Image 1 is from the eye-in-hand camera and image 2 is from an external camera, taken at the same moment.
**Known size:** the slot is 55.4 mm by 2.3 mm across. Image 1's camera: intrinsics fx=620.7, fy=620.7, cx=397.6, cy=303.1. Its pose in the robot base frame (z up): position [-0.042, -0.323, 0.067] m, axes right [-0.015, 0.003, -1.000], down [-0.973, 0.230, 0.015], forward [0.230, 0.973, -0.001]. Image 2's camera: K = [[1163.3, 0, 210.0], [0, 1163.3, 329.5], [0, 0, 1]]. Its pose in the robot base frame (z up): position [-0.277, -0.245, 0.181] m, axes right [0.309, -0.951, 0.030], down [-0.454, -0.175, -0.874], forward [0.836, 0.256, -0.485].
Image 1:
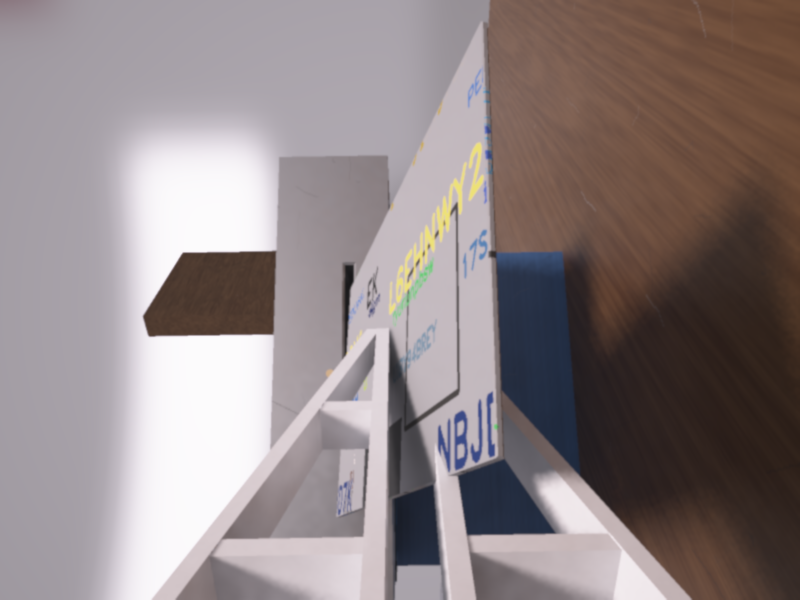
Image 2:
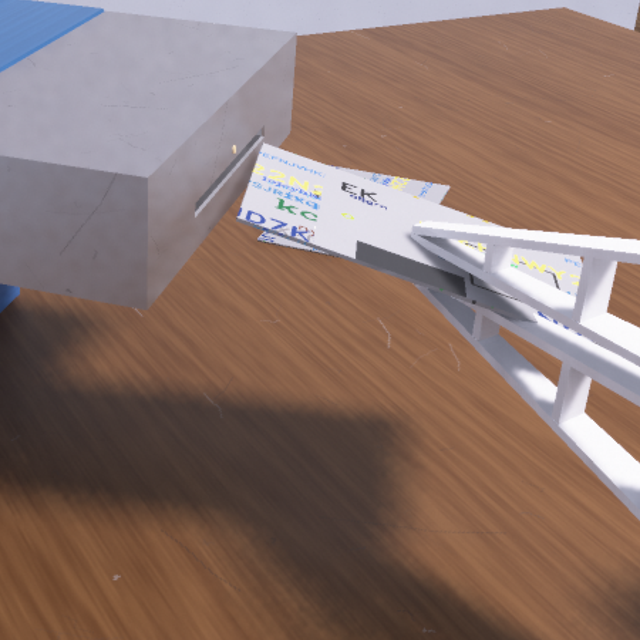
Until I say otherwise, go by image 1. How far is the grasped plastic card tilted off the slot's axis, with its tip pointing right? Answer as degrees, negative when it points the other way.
-15

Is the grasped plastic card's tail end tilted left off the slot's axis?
No

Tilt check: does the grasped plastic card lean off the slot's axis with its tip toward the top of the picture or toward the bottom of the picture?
Down

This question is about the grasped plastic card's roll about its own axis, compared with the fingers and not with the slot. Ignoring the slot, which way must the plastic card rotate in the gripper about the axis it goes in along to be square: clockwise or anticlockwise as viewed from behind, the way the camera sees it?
anticlockwise

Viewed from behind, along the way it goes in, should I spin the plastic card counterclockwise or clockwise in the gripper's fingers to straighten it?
counterclockwise

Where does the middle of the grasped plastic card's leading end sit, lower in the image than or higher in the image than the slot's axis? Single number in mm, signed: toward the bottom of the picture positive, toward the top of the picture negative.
5.7

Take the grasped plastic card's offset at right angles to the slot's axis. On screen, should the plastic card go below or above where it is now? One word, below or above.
above

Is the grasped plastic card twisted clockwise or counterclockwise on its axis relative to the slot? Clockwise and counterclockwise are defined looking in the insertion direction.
Clockwise

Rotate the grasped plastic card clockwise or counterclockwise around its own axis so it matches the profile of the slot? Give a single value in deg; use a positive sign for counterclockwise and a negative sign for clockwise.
4
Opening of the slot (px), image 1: [348, 373]
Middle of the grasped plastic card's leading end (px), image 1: [345, 394]
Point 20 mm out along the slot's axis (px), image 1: [341, 361]
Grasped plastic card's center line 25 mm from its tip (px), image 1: [369, 364]
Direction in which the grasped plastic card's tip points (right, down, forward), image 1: [-0.26, 0.37, 0.89]
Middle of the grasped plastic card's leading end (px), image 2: [250, 178]
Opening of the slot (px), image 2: [232, 167]
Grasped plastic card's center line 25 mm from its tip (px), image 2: [350, 213]
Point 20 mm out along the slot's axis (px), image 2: [313, 179]
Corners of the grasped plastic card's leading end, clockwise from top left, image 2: [262, 144], [237, 215], [236, 218], [261, 147]
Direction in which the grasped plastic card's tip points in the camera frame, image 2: [-0.94, -0.33, -0.01]
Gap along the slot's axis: 6.1 mm
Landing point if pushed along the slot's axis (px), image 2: [225, 174]
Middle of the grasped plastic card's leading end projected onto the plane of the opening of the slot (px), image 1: [348, 396]
